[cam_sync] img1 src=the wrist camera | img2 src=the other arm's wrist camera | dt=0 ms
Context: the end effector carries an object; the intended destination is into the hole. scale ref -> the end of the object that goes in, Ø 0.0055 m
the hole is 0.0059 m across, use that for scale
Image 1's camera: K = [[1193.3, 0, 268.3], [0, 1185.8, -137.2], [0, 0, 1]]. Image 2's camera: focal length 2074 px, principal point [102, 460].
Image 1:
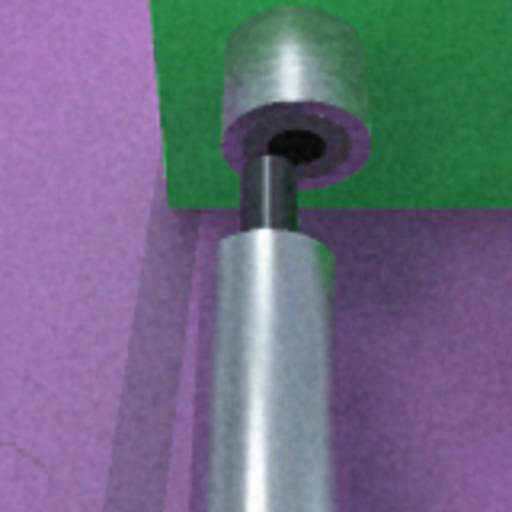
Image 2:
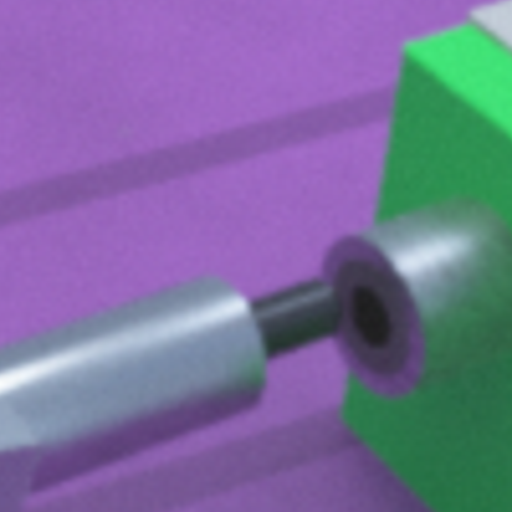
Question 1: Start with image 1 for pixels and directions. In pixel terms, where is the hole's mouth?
[296, 147]
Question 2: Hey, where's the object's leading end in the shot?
[268, 165]
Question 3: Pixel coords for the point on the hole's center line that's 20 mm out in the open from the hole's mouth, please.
[300, 339]
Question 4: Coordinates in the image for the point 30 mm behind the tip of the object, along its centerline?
[268, 488]
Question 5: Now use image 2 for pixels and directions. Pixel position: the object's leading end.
[329, 304]
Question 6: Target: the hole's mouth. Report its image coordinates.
[370, 317]
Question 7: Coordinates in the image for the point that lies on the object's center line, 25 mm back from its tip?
[83, 395]
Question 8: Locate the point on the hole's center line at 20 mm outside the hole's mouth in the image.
[177, 390]
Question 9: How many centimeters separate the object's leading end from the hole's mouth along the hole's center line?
0.25 cm
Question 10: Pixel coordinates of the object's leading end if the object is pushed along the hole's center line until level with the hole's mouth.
[352, 296]
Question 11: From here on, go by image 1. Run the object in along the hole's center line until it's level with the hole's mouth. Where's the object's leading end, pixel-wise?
[268, 144]
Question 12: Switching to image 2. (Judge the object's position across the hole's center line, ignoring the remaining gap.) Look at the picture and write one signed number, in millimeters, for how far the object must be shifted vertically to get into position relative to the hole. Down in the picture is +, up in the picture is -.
+2.3 mm
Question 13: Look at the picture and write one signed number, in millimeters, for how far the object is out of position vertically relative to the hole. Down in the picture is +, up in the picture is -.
-2.3 mm
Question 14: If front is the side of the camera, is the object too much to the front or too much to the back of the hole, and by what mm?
Too much to the back, 1.5 mm.
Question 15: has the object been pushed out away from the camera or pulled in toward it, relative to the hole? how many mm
pushed out away from the camera, 1.5 mm
